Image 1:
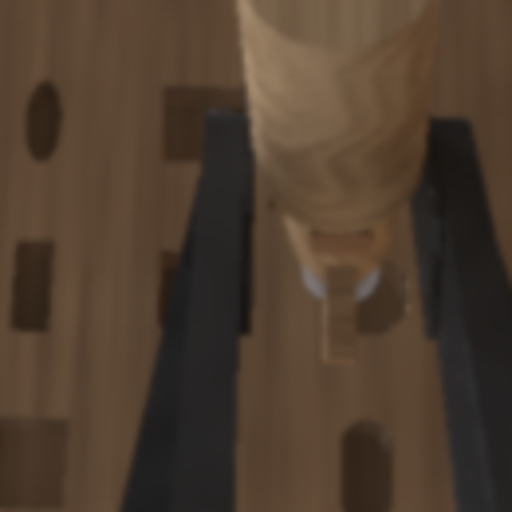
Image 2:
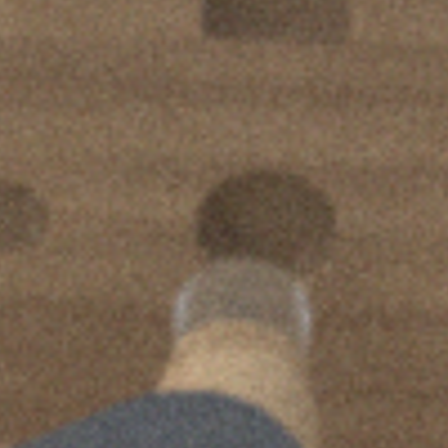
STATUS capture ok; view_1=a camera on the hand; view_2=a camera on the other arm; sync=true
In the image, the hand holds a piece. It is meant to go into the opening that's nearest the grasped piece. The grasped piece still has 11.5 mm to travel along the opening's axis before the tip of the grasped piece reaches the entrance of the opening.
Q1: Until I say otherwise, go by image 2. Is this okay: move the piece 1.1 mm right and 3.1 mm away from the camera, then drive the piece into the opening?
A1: Not yet. Tilt the piece's back end 3° away from the camera, pivoting on its tip. Then make that move, and guide it straight in.
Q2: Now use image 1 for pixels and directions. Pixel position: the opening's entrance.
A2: (365, 293)
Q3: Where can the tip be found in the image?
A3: (340, 268)
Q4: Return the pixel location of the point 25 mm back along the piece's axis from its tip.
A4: (339, 181)
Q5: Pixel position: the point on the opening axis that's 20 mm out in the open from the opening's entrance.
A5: (377, 232)
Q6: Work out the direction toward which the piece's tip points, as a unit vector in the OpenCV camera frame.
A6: [0.07, 0.42, 0.90]
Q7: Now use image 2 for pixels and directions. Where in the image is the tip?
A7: (243, 310)
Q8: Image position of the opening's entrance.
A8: (267, 231)
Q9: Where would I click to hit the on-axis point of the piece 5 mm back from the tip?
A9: (238, 362)
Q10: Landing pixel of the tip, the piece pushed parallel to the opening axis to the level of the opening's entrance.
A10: (253, 188)
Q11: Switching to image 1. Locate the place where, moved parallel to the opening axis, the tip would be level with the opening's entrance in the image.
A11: (335, 302)
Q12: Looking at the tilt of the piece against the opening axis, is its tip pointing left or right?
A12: Right
